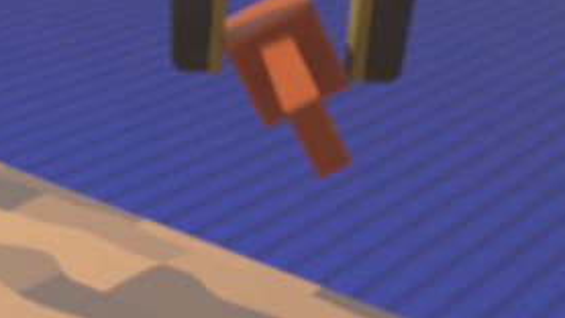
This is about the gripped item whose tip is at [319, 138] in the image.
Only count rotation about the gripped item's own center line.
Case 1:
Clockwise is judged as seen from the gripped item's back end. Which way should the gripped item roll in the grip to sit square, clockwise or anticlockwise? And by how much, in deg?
31 degrees anticlockwise
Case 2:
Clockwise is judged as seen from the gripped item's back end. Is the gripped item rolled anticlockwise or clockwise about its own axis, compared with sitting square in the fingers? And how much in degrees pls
31 degrees clockwise
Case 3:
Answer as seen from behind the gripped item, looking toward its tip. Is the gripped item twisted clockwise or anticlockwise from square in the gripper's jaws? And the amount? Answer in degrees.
31 degrees clockwise
